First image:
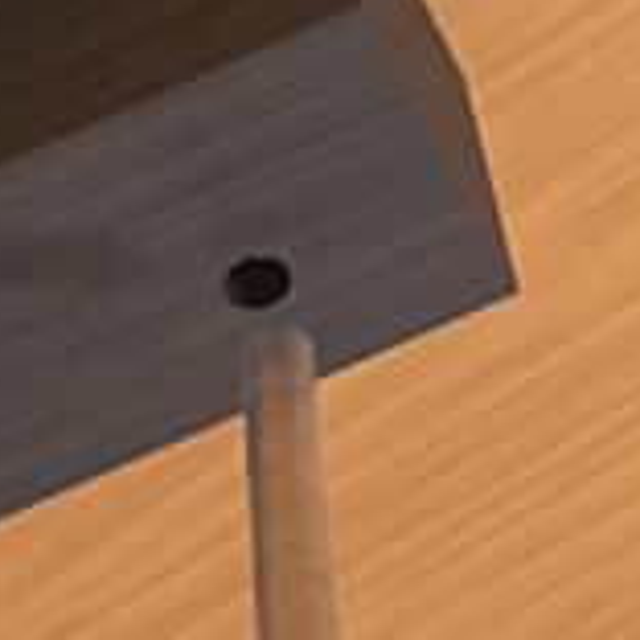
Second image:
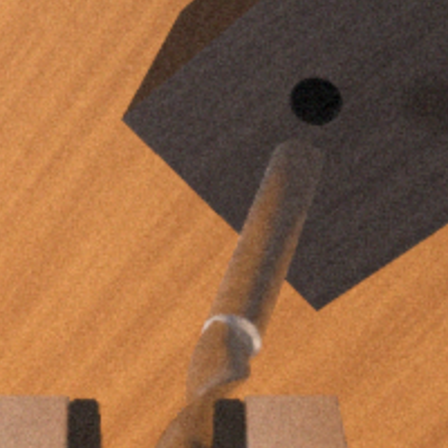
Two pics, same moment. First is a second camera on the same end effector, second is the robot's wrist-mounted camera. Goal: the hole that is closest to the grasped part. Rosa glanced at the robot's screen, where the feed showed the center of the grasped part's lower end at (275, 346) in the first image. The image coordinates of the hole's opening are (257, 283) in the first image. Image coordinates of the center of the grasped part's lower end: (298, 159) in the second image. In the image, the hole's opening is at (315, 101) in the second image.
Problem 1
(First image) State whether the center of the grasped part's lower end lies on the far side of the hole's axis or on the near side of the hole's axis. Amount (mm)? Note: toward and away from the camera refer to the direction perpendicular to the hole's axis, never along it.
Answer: 1.5 mm to the near side

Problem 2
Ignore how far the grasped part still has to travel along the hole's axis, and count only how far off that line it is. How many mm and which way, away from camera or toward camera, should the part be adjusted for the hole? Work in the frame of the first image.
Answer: 1.5 mm away from the camera.

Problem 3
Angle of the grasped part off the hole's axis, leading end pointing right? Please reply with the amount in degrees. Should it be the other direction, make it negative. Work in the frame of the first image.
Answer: -1

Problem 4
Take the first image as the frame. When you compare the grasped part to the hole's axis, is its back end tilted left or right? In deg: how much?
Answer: 1° right

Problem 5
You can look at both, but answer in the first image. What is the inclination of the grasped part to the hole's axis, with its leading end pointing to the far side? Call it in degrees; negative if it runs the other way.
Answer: 0

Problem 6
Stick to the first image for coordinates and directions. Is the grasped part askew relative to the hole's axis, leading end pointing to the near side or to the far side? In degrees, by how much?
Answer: 0°

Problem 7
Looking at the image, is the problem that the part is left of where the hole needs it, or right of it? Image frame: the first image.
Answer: It's right of it.
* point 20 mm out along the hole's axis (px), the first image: (271, 588)
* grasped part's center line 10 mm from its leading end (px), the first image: (288, 501)
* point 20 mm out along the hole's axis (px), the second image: (270, 234)
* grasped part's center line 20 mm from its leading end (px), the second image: (243, 306)
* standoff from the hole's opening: 6.5 mm
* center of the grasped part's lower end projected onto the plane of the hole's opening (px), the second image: (311, 120)
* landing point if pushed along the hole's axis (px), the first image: (270, 262)

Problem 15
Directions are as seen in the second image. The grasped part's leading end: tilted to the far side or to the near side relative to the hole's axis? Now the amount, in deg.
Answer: 0°
